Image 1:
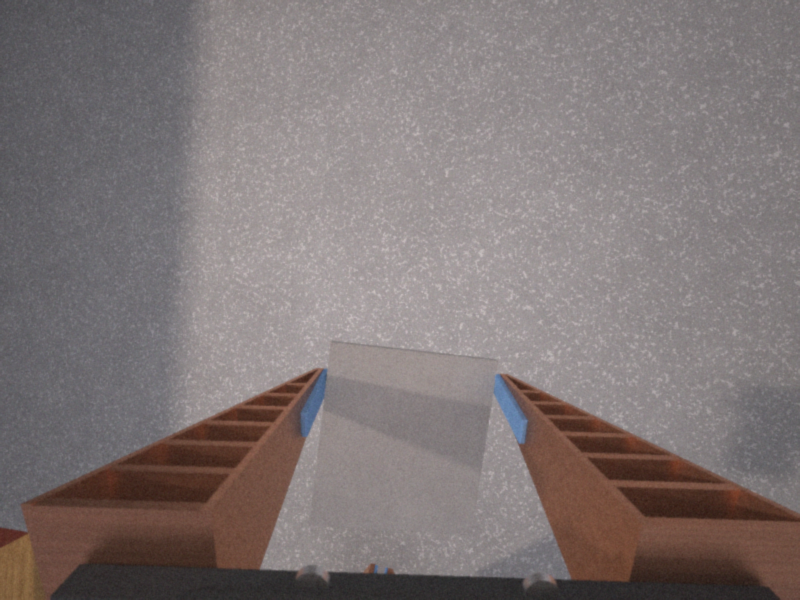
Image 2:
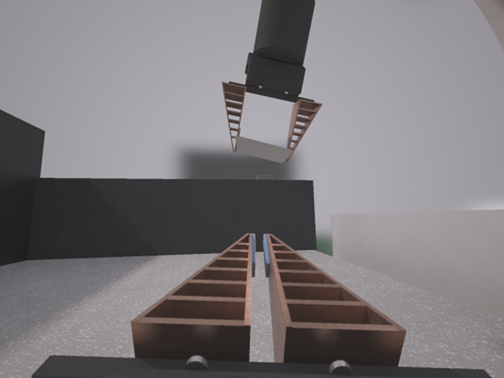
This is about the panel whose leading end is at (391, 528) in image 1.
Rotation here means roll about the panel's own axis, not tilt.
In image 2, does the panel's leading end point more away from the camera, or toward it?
Toward
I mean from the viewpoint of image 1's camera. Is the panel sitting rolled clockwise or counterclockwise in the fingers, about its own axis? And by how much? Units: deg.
5° counterclockwise
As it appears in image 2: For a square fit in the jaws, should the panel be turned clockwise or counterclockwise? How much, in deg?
5° counterclockwise
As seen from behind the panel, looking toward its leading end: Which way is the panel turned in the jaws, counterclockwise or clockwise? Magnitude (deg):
5° counterclockwise
